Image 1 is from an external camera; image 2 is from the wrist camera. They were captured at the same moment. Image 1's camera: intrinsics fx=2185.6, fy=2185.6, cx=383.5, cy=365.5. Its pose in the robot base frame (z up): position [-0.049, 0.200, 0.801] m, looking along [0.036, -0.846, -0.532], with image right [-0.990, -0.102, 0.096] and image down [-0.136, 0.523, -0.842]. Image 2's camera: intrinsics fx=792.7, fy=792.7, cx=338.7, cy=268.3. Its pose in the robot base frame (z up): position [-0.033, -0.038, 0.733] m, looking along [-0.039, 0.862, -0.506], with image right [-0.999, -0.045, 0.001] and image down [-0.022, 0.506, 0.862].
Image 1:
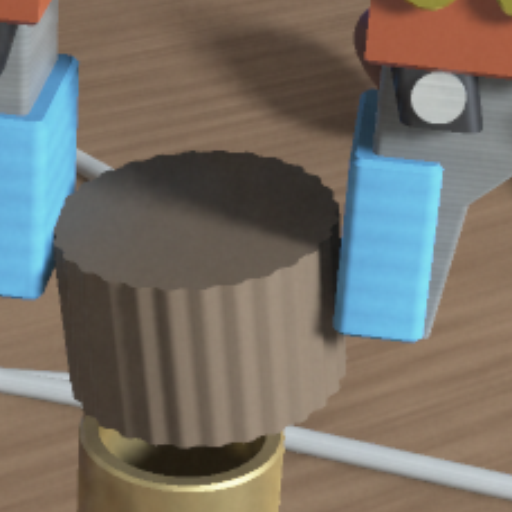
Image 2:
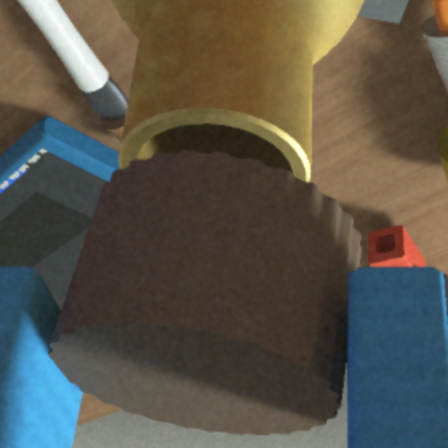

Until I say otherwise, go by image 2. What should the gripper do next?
Swing the held lid's back end 7 degrees to the right and 2 degrees toward the viewer, pivoting on its leading end. Move the held lid 2.1 mm to the left. Then push it straight on.
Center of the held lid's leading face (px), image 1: (208, 368)
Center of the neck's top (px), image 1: (182, 428)
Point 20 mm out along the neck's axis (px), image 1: (193, 246)
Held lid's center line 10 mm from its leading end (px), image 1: (200, 277)
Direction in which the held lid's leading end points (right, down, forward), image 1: [0.03, 0.84, 0.54]
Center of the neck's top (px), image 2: (215, 175)
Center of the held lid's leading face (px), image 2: (231, 232)
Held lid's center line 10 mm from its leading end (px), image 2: (211, 323)
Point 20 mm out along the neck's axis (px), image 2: (198, 352)
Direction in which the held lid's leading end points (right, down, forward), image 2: [0.12, -0.86, 0.49]
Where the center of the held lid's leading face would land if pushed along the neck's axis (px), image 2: (236, 175)
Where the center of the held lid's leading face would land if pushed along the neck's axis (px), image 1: (204, 430)
